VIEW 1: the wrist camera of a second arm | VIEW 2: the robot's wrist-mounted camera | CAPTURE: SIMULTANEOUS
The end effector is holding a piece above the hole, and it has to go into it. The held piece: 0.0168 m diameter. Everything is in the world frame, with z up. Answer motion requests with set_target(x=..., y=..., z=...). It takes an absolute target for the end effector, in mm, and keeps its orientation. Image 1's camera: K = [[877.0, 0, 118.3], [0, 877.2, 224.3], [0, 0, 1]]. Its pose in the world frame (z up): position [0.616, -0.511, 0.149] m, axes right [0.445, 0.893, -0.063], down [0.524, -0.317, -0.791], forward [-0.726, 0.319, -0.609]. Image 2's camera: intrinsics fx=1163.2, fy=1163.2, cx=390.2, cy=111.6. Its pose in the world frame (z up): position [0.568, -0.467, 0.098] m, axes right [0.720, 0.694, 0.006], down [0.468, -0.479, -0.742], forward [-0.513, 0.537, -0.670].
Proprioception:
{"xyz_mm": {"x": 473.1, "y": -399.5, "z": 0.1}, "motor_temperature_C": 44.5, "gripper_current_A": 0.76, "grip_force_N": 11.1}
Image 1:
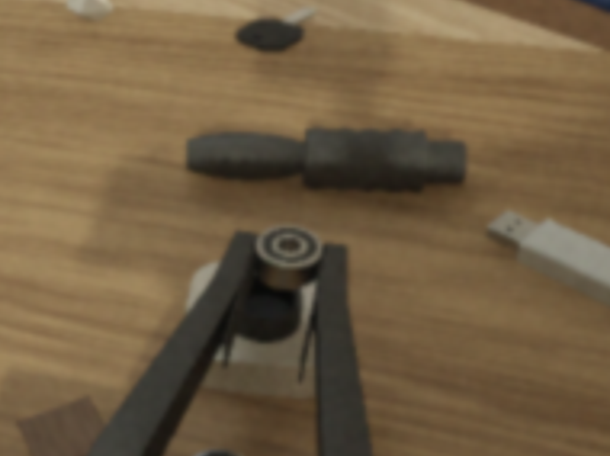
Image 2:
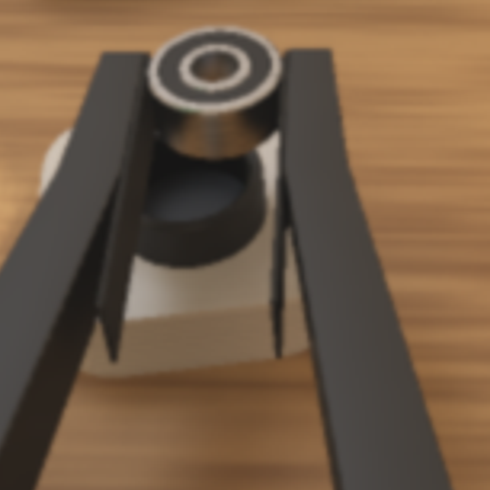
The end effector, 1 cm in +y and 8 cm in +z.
set_target(x=473.1, y=-389.5, z=80.1)
